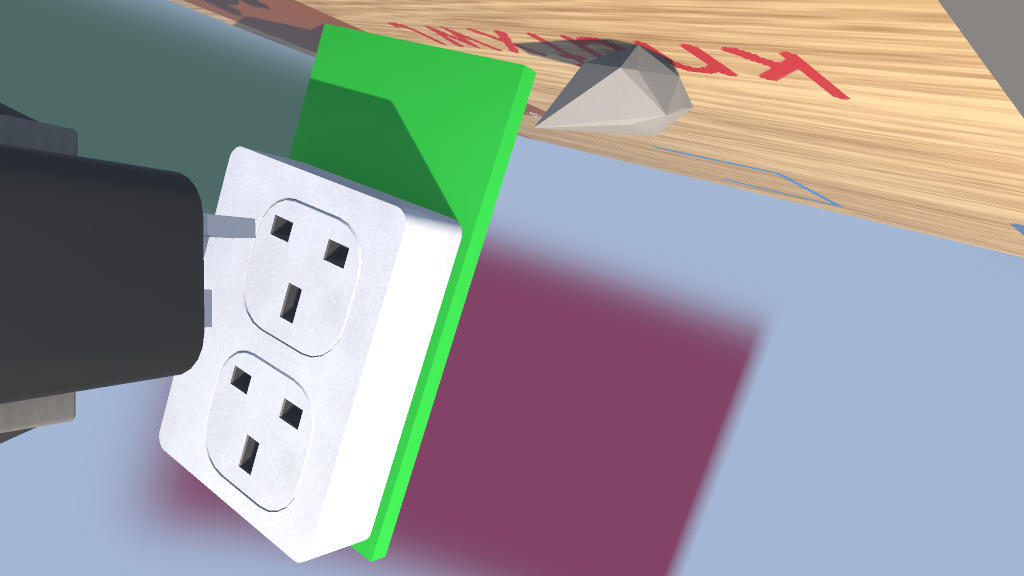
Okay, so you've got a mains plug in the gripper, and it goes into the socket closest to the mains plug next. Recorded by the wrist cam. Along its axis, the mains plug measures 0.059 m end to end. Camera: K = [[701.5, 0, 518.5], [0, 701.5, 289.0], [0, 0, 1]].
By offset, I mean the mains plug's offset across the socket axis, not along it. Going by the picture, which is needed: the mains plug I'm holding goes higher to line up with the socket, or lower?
higher
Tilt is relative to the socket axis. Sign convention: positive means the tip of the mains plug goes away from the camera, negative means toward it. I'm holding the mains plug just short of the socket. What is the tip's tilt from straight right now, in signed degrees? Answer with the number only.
10
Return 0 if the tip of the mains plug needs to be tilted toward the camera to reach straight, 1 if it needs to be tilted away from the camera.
0
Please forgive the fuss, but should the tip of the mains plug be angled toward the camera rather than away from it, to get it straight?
Yes
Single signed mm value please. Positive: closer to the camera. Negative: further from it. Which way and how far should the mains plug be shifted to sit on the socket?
-6
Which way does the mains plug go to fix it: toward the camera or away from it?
Away from the camera, 6 mm.
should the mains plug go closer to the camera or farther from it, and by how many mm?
farther from the camera, 6 mm
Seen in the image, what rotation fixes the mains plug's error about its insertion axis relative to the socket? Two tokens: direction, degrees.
clockwise 19
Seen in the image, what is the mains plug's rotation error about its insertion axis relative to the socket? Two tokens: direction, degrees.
anticlockwise 19
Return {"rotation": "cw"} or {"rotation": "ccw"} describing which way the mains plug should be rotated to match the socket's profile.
{"rotation": "cw"}
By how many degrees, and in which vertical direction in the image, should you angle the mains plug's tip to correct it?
3° down
